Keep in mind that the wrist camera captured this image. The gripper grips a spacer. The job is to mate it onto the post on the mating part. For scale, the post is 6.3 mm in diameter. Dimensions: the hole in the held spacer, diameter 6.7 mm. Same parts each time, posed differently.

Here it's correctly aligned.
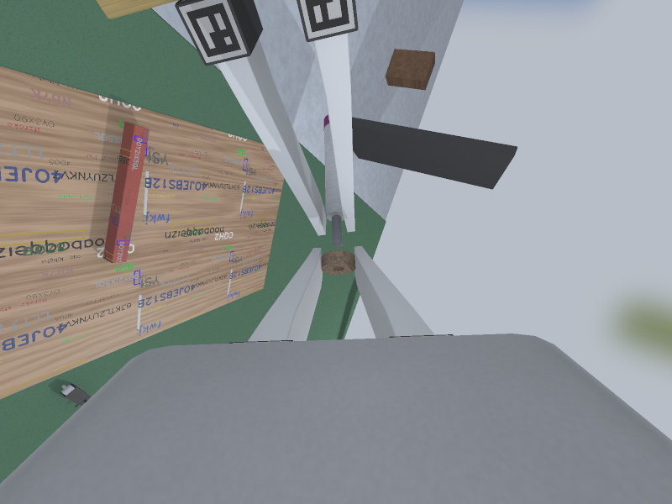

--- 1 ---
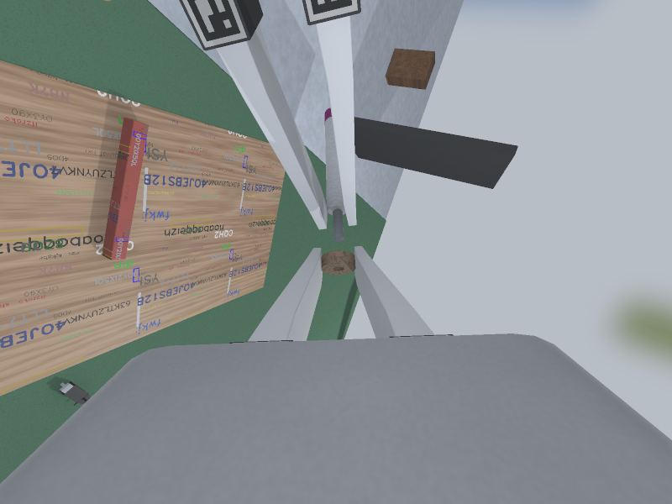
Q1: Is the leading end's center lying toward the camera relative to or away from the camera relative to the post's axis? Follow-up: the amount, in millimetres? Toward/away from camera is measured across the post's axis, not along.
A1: away, 3.6 mm
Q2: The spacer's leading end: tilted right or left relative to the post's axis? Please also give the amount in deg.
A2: 0°
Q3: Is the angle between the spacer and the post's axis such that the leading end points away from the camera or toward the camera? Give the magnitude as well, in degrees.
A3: 0°
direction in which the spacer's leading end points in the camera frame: [-0.03, -0.91, 0.41]

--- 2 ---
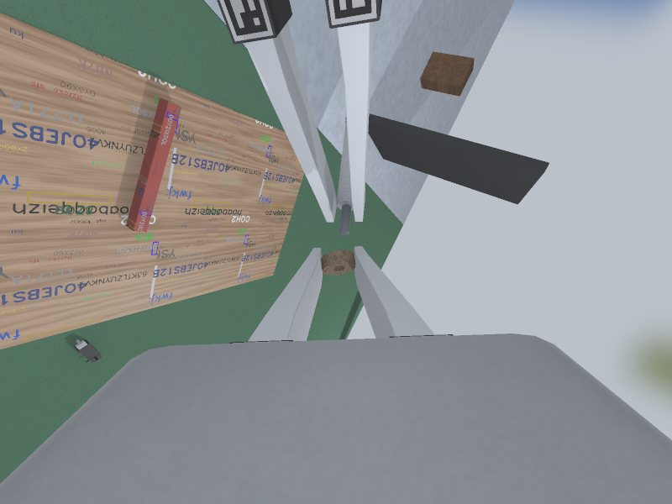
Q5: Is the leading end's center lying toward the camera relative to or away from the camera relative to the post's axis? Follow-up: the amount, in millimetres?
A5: toward, 1.1 mm
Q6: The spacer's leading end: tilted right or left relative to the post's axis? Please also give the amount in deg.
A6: left, 15°
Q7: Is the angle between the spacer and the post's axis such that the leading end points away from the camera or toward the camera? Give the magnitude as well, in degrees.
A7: away, 1°
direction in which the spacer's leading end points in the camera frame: [-0.17, -0.89, 0.41]

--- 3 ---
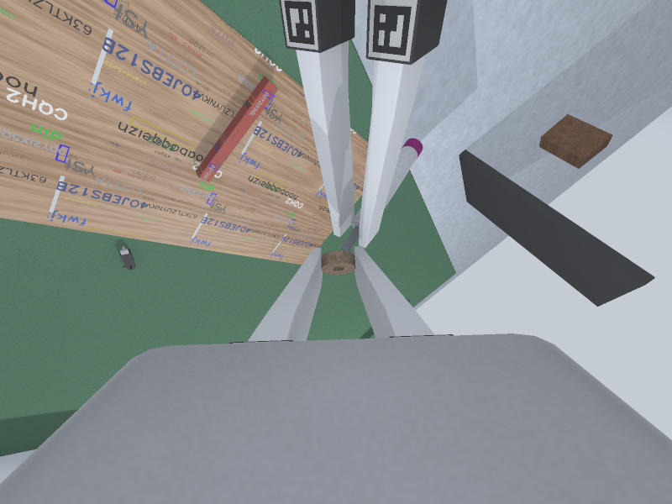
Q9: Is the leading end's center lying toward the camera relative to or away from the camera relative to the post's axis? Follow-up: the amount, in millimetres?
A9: toward, 5.6 mm
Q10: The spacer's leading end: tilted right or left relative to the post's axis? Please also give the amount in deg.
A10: left, 33°
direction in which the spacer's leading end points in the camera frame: [-0.03, -0.91, 0.41]

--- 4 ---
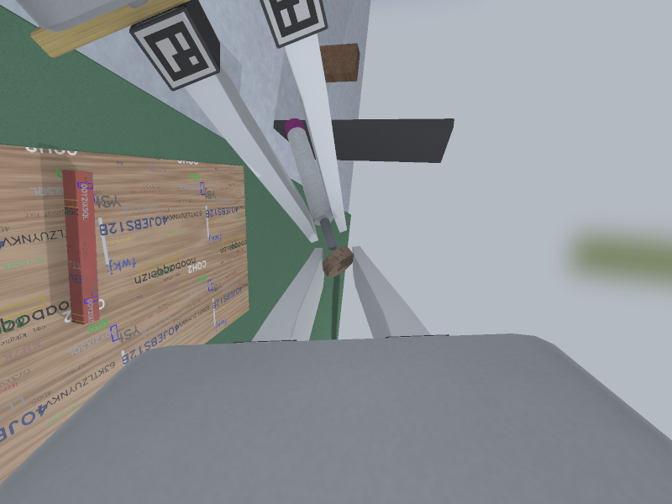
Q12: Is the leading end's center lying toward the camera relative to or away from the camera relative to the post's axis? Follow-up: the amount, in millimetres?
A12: away, 1.3 mm
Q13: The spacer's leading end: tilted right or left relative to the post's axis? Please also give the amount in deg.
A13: left, 20°
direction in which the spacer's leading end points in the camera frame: [-0.60, -0.73, 0.33]

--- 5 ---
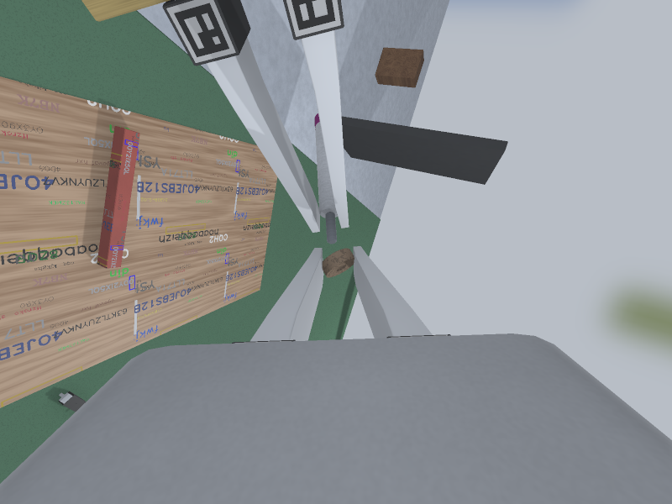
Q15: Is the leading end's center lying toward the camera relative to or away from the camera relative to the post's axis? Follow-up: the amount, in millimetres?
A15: toward, 0.7 mm
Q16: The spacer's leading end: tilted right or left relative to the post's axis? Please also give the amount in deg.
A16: left, 25°
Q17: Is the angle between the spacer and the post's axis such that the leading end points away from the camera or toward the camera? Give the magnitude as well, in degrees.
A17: toward, 3°
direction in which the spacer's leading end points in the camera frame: [-0.49, -0.81, 0.32]

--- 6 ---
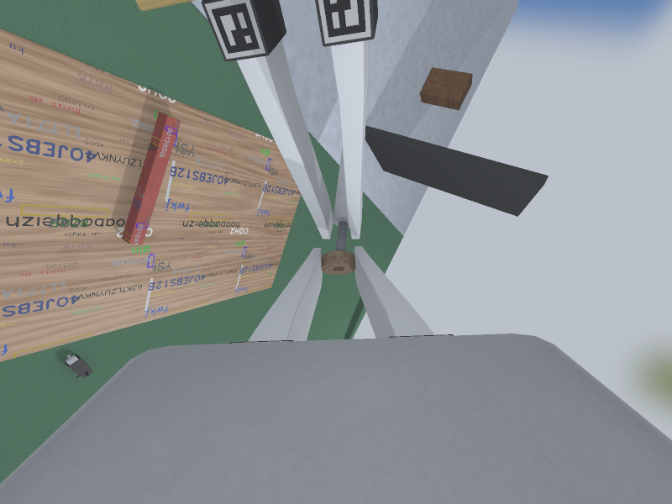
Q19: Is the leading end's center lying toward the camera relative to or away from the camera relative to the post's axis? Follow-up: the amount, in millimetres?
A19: toward, 0.8 mm
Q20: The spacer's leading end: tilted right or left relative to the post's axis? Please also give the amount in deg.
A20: left, 8°
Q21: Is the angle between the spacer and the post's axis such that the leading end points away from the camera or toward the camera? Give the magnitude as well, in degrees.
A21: toward, 1°
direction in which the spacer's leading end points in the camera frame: [-0.03, -0.91, 0.41]

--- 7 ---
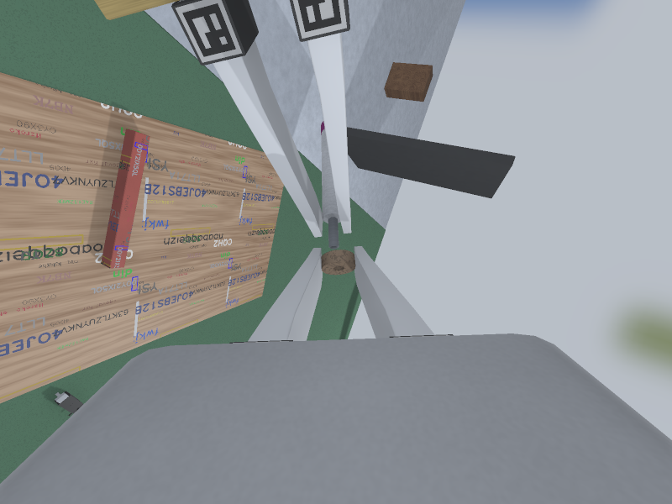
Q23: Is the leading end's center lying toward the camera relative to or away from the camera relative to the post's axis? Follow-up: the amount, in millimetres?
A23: toward, 0.1 mm
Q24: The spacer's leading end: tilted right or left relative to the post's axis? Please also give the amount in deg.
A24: left, 3°
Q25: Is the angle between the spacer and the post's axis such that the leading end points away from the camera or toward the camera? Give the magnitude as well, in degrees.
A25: 0°
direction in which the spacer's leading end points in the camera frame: [-0.08, -0.90, 0.44]
